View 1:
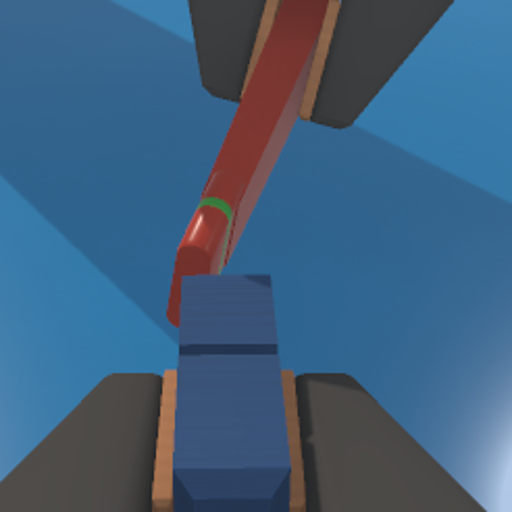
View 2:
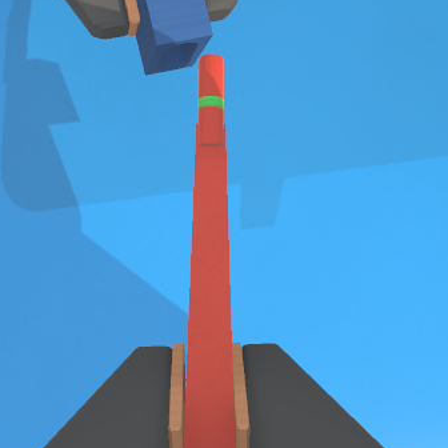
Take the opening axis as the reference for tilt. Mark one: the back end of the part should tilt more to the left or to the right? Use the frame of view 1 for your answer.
left
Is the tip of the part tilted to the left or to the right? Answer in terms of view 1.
The tip is tilted to the left.
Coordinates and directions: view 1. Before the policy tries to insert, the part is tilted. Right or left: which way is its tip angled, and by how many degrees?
Left, 16 degrees
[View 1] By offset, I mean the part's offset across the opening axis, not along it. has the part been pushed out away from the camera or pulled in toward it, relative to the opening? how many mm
pulled in toward the camera, 3.7 mm
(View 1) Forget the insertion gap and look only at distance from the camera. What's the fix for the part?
Move it away from the camera.
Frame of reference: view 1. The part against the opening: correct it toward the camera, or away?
away
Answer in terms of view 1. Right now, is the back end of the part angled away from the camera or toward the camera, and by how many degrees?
Toward the camera, 8 degrees
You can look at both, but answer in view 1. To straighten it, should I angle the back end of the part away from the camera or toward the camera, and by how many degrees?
Away from the camera, 8 degrees
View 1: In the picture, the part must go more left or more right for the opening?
More right
